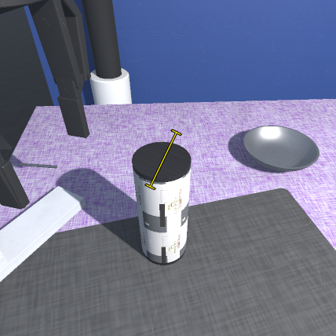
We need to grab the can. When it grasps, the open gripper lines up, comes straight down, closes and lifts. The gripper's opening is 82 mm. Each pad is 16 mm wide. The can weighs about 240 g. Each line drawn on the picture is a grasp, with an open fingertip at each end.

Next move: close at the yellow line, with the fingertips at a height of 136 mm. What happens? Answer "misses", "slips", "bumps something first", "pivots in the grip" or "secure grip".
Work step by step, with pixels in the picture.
Open fingertips: (150, 186) and (176, 132)
Way in: clear.
Between the pads: nothing. They close 2 mm short of it.
Answer: misses
